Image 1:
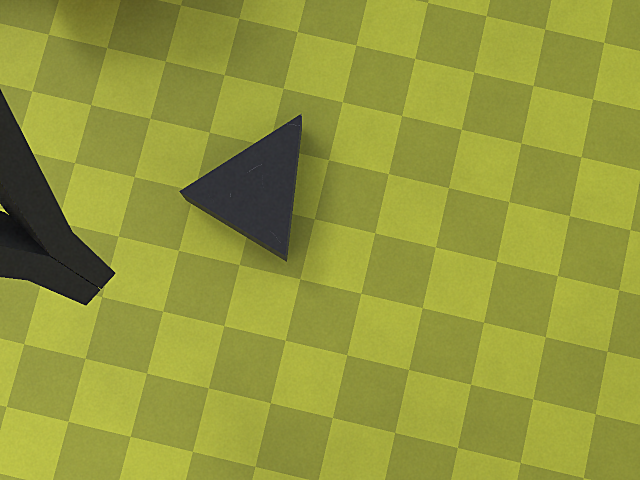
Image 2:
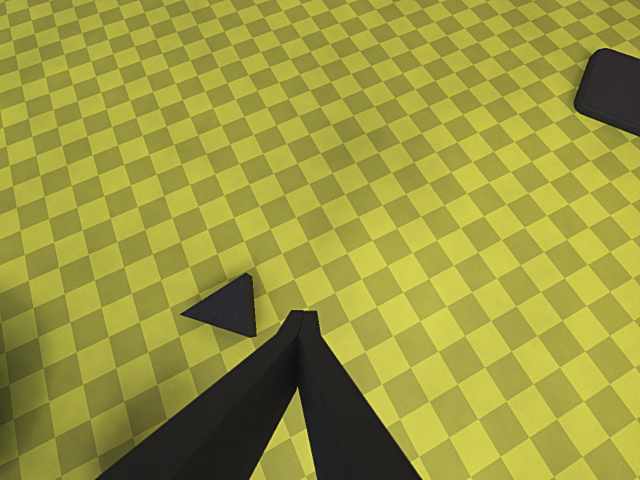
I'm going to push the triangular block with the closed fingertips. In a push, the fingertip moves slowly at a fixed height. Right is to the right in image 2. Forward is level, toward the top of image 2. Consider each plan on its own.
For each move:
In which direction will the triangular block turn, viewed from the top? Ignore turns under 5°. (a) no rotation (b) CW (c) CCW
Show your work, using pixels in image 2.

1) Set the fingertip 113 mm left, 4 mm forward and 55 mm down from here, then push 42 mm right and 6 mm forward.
Center of mass: (229, 308)
Path: (133, 323) to (199, 313)
The line of the push goes through the center of mass.
That leaves almost no lever to turn it.
Answer: a

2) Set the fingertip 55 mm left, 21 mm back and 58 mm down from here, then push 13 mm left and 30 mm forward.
Center of mass: (229, 308)
Path: (221, 364) to (207, 314)
Looking along the push, its line passes 16 mm left of the center of mass.
Pushing on the left turns it clockwise.
Answer: b

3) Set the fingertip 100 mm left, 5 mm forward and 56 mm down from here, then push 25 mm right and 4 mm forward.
Center of mass: (229, 308)
Path: (155, 320) to (194, 314)
Looking along the push, its line passes 1 mm right of the center of mass.
That leaves almost no lever to turn it.
Answer: a

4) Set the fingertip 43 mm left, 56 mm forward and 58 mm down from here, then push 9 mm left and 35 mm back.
Center of mass: (229, 308)
Path: (249, 246) to (231, 296)
Looking along the push, its line passes 3 mm right of the center of mass.
The fingertip meets that side 49° from head-on, so it slides along it, and the force ends up left of the center of mass.
That turns it clockwise.
Answer: b

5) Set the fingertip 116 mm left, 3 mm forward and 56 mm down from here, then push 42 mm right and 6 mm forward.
Center of mass: (229, 308)
Path: (130, 324) to (196, 313)
The line of the push goes through the center of mass.
That leaves almost no lever to turn it.
Answer: a

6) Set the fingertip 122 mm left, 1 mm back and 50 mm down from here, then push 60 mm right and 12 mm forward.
Center of mass: (229, 308)
Path: (113, 330) to (211, 311)
The line of the push goes through the center of mass.
That leaves almost no lever to turn it.
Answer: a

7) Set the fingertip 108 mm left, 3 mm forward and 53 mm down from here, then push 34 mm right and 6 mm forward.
Center of mass: (229, 308)
Path: (138, 325) to (193, 314)
The line of the push goes through the center of mass.
That leaves almost no lever to turn it.
Answer: a
